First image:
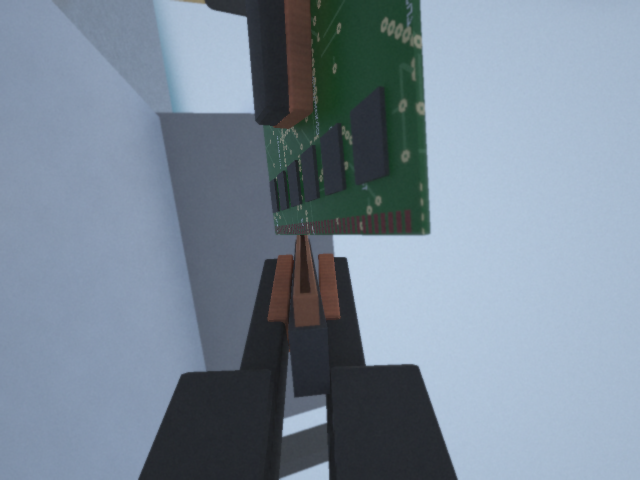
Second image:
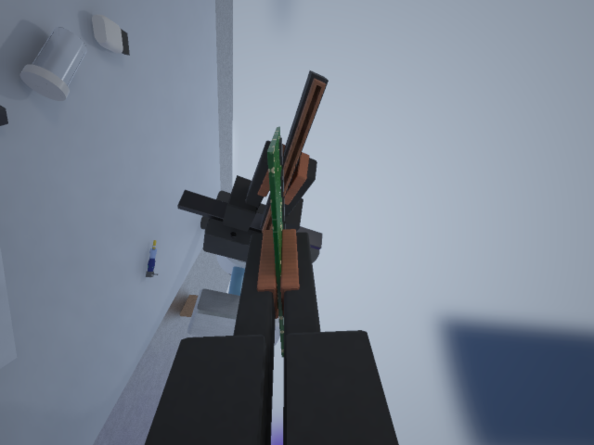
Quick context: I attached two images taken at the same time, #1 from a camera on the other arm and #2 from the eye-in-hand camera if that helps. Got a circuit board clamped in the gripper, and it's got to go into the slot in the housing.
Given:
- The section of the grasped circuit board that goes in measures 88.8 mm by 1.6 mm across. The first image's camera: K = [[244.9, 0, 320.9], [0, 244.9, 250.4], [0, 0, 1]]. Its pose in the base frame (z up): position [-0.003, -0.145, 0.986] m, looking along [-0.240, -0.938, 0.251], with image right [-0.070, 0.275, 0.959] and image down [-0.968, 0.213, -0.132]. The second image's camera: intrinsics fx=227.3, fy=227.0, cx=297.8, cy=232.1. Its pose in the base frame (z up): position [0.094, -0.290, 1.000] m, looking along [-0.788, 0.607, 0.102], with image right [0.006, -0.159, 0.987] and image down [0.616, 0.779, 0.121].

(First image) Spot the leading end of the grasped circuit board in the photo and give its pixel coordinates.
[312, 234]
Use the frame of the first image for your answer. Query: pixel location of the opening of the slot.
[302, 245]
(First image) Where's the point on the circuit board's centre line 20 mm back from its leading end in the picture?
[306, 168]
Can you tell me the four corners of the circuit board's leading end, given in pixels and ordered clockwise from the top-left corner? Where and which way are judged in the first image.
[276, 234], [279, 234], [419, 234], [411, 235]
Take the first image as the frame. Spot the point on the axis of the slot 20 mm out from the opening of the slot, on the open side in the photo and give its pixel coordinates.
[299, 193]
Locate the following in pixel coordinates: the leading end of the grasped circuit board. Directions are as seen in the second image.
[282, 211]
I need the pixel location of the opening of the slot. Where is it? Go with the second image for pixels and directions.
[286, 176]
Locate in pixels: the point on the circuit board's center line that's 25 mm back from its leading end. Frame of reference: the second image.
[281, 233]
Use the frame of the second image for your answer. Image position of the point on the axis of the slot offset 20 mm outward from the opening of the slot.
[286, 194]
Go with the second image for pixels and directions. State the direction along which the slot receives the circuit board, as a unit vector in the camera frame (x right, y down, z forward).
[-0.02, -0.63, 0.78]
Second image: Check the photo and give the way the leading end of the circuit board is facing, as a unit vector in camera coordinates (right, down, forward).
[-0.04, -0.51, 0.86]
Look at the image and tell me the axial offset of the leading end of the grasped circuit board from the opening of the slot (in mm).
8
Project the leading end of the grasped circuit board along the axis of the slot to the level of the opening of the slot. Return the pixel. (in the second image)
[282, 204]
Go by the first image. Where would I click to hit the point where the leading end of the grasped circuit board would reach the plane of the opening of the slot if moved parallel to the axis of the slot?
[313, 257]
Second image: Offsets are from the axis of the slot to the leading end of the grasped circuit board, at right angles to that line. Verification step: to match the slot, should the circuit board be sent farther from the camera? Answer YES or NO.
NO
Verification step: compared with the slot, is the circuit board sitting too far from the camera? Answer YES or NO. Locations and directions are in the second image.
YES
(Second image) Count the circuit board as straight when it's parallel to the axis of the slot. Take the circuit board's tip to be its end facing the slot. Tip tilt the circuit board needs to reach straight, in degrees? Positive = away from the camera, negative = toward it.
-9°
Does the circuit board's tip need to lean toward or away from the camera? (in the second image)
It needs to lean toward the camera.
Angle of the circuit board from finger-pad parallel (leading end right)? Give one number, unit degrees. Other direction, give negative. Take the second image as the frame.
0
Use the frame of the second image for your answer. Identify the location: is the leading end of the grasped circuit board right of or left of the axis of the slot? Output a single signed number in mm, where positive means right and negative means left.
-2
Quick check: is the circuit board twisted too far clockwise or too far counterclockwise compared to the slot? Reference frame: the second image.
counterclockwise
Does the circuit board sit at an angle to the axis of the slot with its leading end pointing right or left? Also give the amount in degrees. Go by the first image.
2 degrees right
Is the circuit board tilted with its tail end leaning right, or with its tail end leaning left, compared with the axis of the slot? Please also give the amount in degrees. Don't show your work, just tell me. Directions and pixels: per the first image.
2 degrees left
